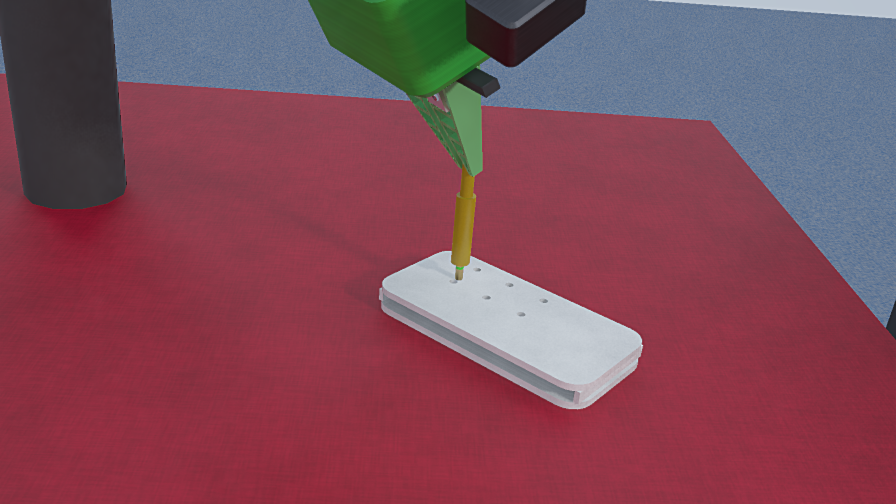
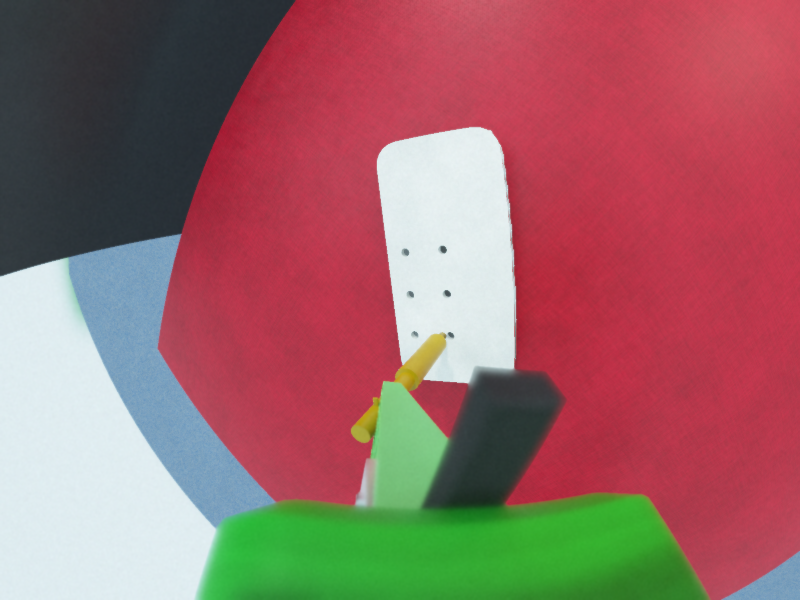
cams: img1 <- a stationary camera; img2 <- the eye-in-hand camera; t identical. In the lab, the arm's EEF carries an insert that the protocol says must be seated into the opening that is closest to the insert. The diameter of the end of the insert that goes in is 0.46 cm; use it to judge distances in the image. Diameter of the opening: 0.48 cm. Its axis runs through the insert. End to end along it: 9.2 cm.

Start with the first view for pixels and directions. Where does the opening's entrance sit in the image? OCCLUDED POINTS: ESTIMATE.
(453, 281)
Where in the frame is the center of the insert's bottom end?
(458, 278)
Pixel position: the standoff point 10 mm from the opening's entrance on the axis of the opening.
(454, 266)
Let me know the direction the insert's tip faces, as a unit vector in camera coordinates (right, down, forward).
[-0.07, 0.89, 0.46]
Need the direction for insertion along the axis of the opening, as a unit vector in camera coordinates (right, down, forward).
[-0.08, 0.89, 0.46]
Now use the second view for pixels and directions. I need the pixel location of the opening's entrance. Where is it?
(450, 336)
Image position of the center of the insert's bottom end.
(442, 335)
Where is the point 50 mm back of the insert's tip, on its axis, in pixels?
(409, 376)
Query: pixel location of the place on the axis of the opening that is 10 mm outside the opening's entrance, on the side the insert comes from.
(445, 342)
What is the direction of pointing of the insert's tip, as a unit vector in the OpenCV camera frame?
[0.41, -0.26, 0.88]
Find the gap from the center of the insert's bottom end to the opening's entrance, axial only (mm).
0.3 mm
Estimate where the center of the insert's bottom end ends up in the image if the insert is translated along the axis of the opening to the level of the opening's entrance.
(442, 335)
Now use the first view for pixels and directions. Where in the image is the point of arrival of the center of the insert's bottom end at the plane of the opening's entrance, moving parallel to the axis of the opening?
(458, 279)
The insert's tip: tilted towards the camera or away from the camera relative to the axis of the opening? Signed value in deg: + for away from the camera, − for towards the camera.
0.1
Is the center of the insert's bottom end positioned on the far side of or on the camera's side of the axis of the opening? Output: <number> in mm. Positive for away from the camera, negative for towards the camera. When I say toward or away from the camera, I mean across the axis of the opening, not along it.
3.3
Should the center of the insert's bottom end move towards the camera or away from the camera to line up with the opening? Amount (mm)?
Towards, 3.3 mm
